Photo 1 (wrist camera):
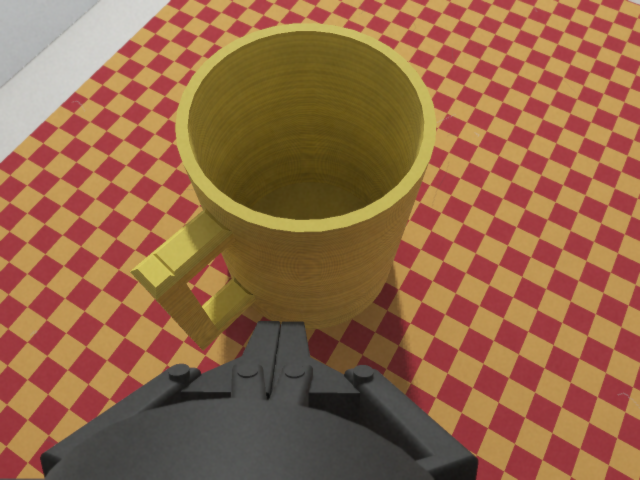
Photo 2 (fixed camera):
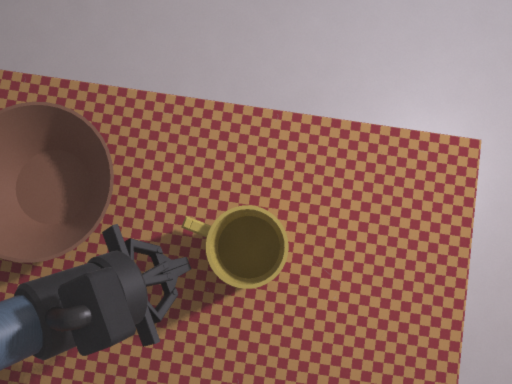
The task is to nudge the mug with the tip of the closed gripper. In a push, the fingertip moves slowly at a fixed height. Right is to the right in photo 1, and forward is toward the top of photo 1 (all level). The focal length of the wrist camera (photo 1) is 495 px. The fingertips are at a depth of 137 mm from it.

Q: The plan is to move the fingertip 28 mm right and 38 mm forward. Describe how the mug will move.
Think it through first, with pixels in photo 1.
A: The push goes from (281, 336) to (375, 216).
In photo 1, it goes mostly up.
The center of mass is at (297, 216). Projected to the push's height, it's at (294, 166).
The push's line passes right of the center of mass.
Pushing up, right of the center of mass, turns it counterclockwise.
Answer: It slides, and turns counterclockwise by about 20° (seen from above).
